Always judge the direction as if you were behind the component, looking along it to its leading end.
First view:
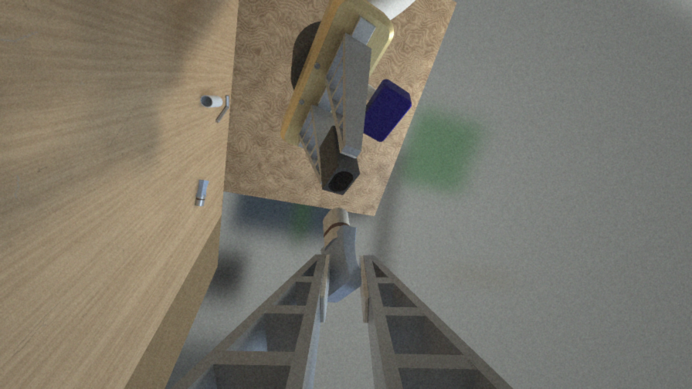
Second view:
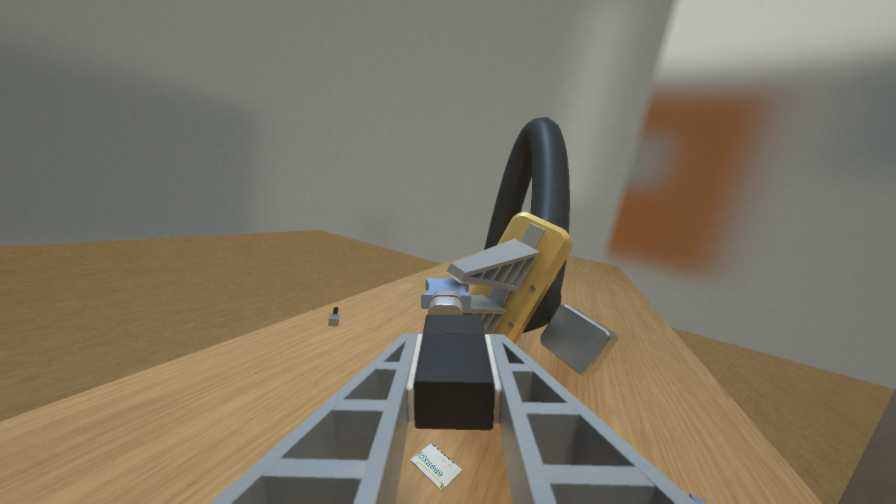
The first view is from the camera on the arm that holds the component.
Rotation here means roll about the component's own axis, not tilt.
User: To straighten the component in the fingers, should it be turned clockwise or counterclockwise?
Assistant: Counterclockwise
